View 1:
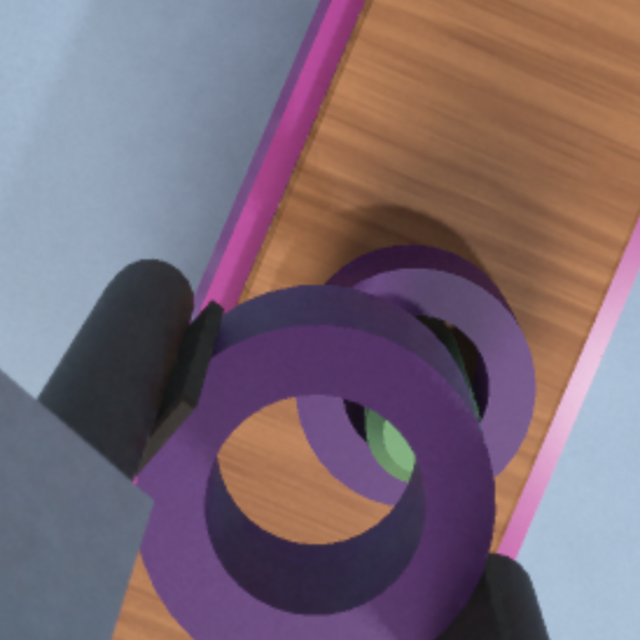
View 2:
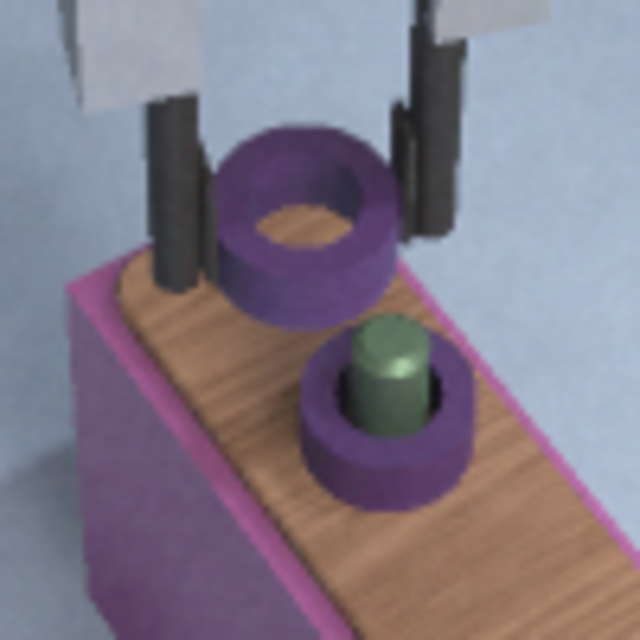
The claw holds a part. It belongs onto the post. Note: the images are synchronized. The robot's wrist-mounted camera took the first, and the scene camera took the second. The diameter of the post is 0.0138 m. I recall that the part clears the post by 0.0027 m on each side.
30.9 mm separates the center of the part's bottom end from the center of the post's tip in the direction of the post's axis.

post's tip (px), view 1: (424, 433)
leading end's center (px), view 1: (316, 445)
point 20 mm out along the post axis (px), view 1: (437, 500)
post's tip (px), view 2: (390, 337)
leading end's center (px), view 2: (303, 252)
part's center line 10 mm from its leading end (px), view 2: (303, 216)
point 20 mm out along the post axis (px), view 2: (393, 268)
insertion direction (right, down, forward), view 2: [-0.03, 0.68, 0.74]
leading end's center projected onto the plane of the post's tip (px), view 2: (302, 361)
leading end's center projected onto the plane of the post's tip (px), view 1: (318, 351)

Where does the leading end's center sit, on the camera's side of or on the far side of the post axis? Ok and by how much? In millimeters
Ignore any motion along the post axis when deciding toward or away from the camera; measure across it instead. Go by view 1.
11 mm to the camera's side

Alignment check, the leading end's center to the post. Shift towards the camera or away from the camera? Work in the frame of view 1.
away

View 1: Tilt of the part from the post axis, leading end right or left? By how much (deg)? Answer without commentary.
0°

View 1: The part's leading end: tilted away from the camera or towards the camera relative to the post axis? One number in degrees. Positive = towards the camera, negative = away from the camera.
0
